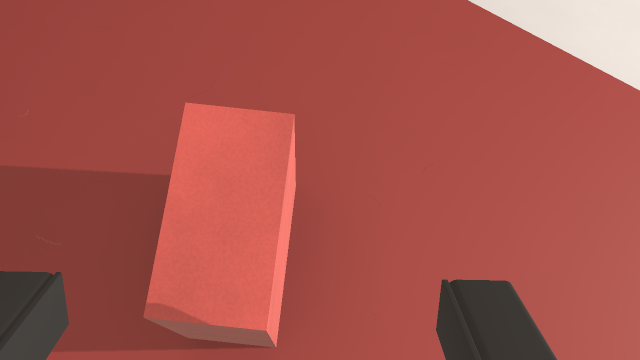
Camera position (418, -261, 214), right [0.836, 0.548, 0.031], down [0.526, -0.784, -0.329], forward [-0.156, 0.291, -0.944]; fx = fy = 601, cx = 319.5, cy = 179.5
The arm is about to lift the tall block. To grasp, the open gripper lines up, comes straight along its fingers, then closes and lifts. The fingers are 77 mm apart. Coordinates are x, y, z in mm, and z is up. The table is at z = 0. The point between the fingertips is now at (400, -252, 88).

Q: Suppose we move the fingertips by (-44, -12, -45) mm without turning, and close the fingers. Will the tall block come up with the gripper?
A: No.

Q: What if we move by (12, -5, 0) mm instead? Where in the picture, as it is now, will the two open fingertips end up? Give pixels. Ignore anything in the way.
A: (94, 353) and (476, 359)

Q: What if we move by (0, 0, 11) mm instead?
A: (45, 290) and (450, 297)

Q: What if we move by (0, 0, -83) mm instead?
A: (156, 333) and (385, 337)

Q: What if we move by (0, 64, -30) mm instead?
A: (256, 124) and (524, 131)

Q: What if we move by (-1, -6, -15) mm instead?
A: (70, 325) and (408, 331)
